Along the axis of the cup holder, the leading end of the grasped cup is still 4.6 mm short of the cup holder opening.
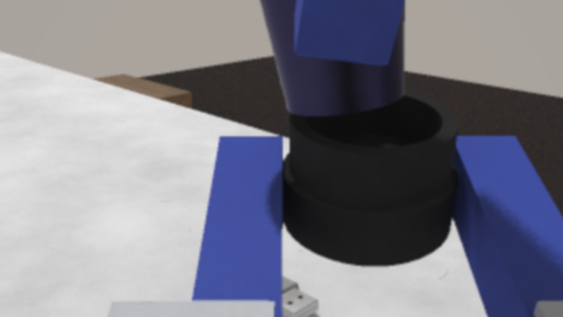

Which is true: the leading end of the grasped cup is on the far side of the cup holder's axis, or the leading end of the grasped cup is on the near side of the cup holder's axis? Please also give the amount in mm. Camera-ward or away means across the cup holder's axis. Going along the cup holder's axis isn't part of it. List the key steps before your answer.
Leading end at [345, 99], cup holder at [372, 116]
Gap along the axis ≈ 4.6 mm
Pushed straight in, it lands at [344, 121]
Its miss has a component of 6.5 px to the near side
Scale that way ≈ 2.07 px/mm
Offset = 6.5 / 2.07 = 3.1 mm
So: near side, 3.1 mm
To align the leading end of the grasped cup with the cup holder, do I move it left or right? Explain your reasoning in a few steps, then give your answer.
Leading end at [345, 99], cup holder at [372, 116]
Gap along the axis ≈ 4.6 mm
Pushed straight in, it lands at [344, 121]
Its miss has a component of 28.4 px left
Scale that way ≈ 5.06 px/mm
Offset = 28.4 / 5.06 = 5.6 mm
So: right
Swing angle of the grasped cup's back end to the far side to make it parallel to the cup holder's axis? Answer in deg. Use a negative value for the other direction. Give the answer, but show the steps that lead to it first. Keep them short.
If it were straight, the grasped cup would be seen about 67° from end-on
It's seen about 77° from end-on
Its back end leans 77 - 67 = 10° to the far side, so its leading end points to the near side
So: -10
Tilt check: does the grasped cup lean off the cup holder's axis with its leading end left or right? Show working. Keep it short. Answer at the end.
Leading end at [345, 99]
10 mm back along its center line: [338, 48]
If it were straight, that would be at [347, 49]
The difference has a component of 9.4 px left
At about 5.36 px/mm, that's 9.4 / 5.36 = 1.8 mm
Its back end leans asin(1.8 / 10) = 10° that way, so its leading end points right
So: right
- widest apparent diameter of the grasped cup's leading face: 118 px
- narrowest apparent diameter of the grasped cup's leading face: 26 px
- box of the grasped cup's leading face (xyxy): [287, 85, 404, 116]
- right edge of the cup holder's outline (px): [442, 119]
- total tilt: 14°
